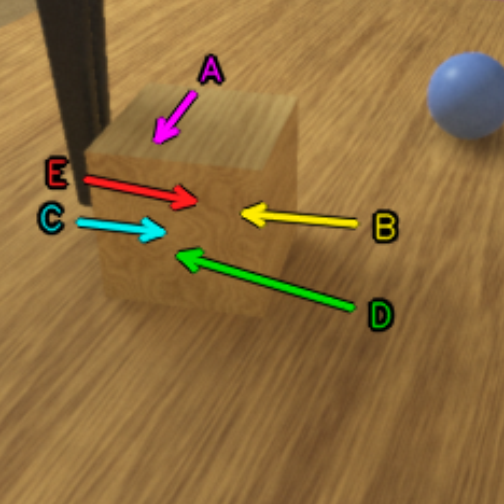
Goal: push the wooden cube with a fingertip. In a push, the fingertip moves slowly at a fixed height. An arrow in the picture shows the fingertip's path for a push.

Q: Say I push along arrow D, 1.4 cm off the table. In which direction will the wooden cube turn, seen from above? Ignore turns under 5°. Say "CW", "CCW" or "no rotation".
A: CW

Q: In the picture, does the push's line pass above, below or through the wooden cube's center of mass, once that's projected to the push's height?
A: Below it

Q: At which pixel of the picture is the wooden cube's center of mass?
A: (203, 194)

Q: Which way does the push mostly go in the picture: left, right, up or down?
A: left

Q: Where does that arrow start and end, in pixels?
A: From (351, 307) to (180, 255)
